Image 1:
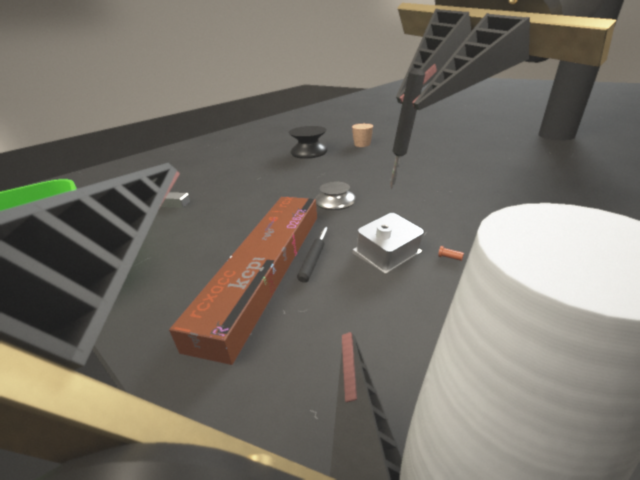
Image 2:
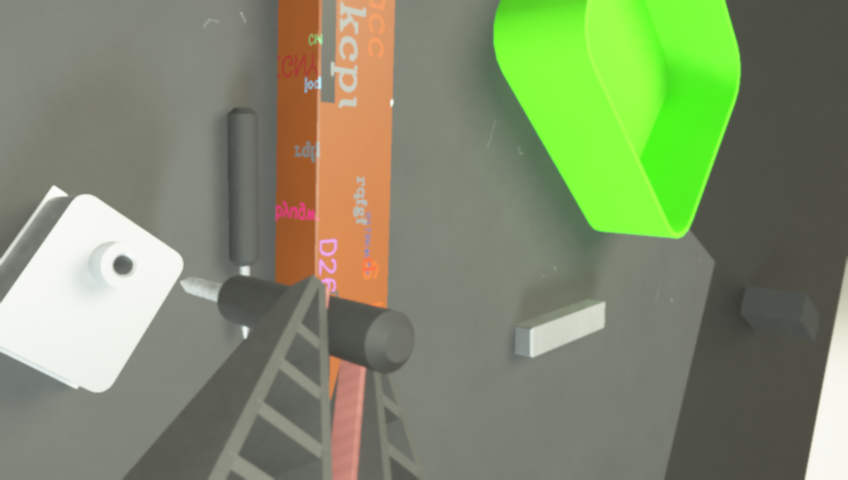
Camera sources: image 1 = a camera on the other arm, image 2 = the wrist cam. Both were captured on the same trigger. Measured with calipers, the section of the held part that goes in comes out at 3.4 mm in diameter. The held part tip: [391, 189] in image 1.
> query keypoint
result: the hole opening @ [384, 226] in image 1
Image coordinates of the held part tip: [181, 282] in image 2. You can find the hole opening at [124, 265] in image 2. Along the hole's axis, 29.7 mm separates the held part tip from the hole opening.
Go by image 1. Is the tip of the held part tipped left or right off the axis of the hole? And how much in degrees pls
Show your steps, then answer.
Tip at [391, 189]
50 mm back along its center line: [408, 112]
If it were straight, that would be at [403, 113]
The difference has a component of 4.7 px right
At about 1.75 px/mm, that's 4.7 / 1.75 = 2.7 mm
Its rear end leans asin(2.7 / 50) = 3° that way, so its tip points left
Answer: left, 3 deg
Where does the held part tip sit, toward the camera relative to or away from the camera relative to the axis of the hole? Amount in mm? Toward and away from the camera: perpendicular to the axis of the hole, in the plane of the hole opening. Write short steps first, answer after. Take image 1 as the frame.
Image 1: tip at [391, 189], hole at [384, 226]
Image 2: tip at [181, 282], hole at [124, 265]
Let g be the gap along the axis, d the offset away from image 1's camera, and s the offset to the right in image 1
s ≈ 0.4 mm
In image 1 it looks 25.5 mm out along the axis: 0.82 g + 0.57 d = 25.5
In image 2 it looks 2.1 mm across the axis (down is positive): 0.97 d + 0.23 s = 2.1
Solving: g = 29.7 mm, d = 2.1 mm
Answer: away, 2.1 mm
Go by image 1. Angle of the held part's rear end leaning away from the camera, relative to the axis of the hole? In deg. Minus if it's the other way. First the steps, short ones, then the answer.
Tip at [391, 189]
50 mm back along its center line: [408, 112]
If it were straight, that would be at [403, 113]
The difference has a component of 1.3 px away from the camera
At about 0.53 px/mm, that's 1.3 / 0.53 = 2.5 mm
Its rear end leans asin(2.5 / 50) = 3° that way, so its tip points toward the camera
Answer: +3
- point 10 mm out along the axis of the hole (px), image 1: [386, 215]
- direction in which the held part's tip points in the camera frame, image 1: [-0.07, 0.81, 0.59]
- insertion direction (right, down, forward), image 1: [-0.01, 0.79, 0.61]
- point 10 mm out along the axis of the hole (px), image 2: [142, 267]
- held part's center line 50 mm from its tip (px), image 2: [310, 319]
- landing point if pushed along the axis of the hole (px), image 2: [123, 273]
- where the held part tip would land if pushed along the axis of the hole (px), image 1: [385, 225]
